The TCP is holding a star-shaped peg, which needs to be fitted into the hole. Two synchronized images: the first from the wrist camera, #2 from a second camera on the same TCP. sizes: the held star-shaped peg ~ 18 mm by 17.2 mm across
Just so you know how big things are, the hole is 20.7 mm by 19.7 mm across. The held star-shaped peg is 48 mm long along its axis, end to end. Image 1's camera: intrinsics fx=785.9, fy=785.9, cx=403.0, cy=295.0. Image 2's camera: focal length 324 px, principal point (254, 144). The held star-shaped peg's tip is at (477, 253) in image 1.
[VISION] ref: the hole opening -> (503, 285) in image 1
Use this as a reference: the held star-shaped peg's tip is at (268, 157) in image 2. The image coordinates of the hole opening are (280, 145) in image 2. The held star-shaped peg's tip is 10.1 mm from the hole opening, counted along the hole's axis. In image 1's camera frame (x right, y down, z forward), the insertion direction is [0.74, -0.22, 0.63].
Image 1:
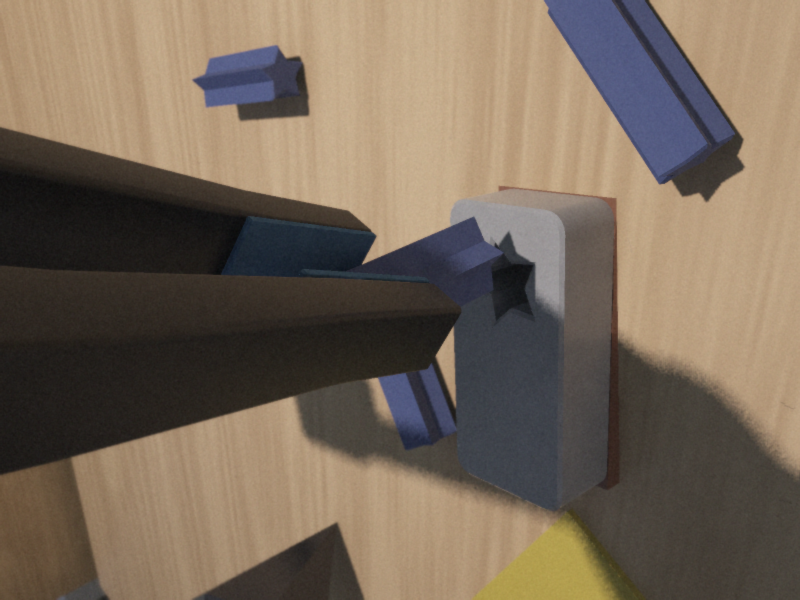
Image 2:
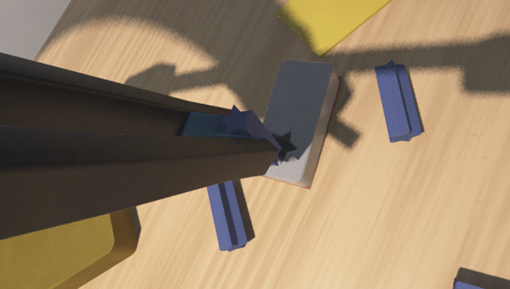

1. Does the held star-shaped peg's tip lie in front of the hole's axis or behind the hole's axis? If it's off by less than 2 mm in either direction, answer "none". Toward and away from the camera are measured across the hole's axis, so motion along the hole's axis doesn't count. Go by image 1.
In front
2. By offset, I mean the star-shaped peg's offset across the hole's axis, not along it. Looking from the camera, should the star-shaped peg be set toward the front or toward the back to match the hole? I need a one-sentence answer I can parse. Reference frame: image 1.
It should be set toward the back.
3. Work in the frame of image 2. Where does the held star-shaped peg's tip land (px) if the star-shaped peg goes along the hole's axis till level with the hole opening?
(274, 160)
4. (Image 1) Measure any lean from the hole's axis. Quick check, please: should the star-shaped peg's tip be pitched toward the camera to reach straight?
No
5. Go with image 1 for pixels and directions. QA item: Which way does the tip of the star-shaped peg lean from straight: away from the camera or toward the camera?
The tip leans 4° toward the camera.
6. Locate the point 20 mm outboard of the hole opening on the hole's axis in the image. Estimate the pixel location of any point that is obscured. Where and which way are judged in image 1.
(446, 303)
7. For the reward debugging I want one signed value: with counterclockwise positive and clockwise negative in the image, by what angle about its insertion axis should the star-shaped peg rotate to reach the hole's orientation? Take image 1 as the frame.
25°
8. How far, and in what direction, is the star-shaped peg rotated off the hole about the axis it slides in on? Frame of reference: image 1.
25 degrees clockwise
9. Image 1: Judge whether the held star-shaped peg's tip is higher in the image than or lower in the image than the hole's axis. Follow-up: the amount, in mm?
Higher, 9.3 mm
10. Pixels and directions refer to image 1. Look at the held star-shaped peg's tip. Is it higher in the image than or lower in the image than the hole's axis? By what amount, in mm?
Higher, 9.3 mm
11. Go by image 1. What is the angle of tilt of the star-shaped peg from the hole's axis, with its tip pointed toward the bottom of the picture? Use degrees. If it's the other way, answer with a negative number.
-7
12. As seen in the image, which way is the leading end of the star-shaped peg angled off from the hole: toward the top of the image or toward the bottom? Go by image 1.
top
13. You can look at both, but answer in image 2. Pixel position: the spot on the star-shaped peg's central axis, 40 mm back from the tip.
(241, 127)
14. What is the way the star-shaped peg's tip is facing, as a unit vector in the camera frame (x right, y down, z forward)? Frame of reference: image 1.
[0.74, -0.35, 0.57]
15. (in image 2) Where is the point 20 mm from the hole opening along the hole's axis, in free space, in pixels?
(268, 136)
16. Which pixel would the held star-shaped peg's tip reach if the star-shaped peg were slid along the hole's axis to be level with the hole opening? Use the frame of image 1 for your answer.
(505, 245)
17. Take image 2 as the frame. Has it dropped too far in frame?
Yes
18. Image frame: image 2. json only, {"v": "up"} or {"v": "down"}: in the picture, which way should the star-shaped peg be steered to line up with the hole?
{"v": "up"}
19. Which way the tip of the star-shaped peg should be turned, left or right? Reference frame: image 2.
It should be turned to the right.
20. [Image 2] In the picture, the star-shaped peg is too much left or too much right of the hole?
Too much left
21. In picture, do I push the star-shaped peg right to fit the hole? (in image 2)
Yes
